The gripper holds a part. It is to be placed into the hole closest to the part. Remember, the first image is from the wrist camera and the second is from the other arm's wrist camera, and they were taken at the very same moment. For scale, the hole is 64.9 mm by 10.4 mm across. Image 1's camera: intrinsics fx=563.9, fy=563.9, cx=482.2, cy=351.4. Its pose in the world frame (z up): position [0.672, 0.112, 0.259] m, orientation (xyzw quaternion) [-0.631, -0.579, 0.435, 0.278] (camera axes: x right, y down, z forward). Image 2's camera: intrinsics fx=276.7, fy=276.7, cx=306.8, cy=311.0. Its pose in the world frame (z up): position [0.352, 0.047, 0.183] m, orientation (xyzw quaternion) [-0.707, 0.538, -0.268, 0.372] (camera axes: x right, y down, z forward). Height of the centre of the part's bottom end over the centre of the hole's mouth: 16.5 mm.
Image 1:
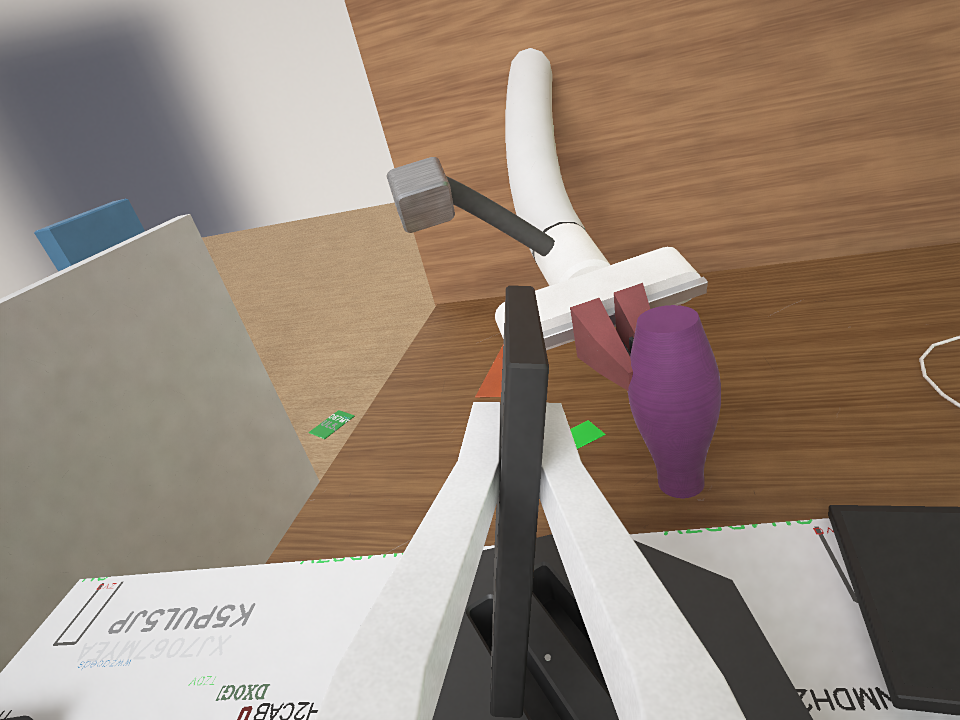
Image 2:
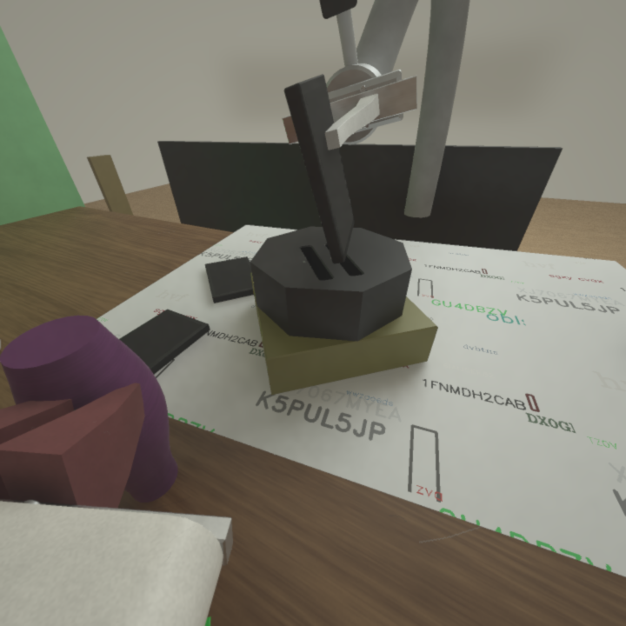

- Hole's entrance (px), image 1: (524, 673)
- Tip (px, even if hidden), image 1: (506, 622)
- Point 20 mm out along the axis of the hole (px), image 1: (511, 634)
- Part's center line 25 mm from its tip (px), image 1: (509, 558)
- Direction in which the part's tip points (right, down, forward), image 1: [-0.03, 0.93, 0.36]
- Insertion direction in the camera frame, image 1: [0.23, 0.85, 0.47]
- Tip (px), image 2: (344, 241)
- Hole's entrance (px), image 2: (342, 257)
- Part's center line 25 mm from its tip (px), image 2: (337, 210)
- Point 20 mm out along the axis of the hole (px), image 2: (343, 233)
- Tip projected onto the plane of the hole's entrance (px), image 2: (343, 261)
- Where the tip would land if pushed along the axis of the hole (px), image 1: (516, 654)
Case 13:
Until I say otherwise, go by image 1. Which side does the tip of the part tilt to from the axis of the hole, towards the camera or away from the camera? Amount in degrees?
4 degrees towards
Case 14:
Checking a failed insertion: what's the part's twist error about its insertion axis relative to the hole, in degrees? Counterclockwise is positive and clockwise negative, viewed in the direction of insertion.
-29°
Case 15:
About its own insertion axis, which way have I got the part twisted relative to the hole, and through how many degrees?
Clockwise, through 29 degrees.
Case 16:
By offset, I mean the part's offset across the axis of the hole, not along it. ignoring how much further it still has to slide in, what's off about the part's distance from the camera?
it's too far
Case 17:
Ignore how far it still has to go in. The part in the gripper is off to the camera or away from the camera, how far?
Away from the camera, 7 mm.
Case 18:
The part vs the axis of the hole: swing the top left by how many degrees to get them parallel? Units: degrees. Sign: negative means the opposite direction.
16
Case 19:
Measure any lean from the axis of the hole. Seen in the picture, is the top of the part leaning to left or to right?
right
